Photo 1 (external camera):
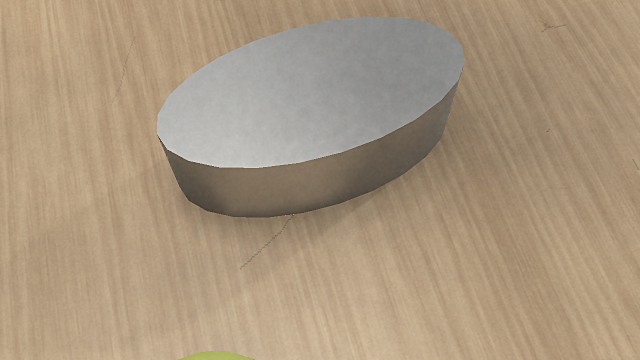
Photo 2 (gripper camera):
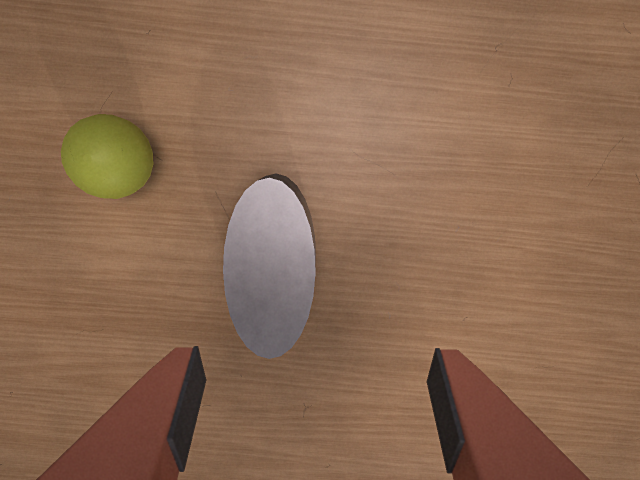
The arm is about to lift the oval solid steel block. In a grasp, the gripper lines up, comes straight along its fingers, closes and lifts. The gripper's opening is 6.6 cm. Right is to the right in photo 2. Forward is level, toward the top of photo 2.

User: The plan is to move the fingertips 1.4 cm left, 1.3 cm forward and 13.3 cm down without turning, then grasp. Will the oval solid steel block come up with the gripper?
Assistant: No
